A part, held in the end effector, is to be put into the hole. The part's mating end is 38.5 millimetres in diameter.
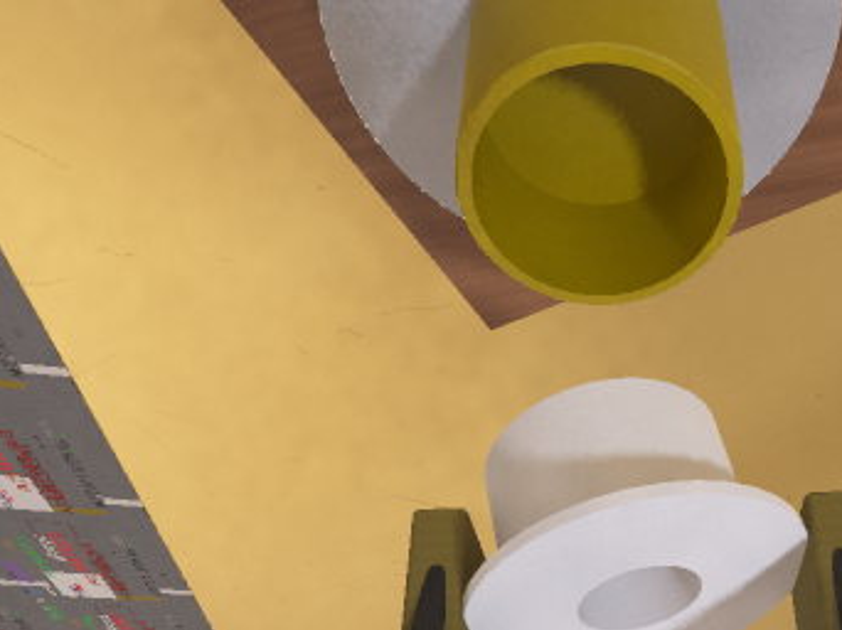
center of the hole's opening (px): [600, 194]
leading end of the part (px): [602, 463]
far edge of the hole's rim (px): [602, 295]
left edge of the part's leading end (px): [485, 484]
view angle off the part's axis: 53 degrees
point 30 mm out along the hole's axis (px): [603, 338]
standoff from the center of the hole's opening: 30.5 mm
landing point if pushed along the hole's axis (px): [600, 327]
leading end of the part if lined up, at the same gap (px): [603, 341]

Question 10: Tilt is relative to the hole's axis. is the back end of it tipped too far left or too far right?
right

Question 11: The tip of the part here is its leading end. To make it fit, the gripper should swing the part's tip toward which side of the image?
Right

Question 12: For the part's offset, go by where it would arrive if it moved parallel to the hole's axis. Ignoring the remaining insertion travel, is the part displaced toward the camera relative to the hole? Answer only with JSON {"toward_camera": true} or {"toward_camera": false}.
{"toward_camera": false}

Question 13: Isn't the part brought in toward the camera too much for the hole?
No
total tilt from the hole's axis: 12 degrees
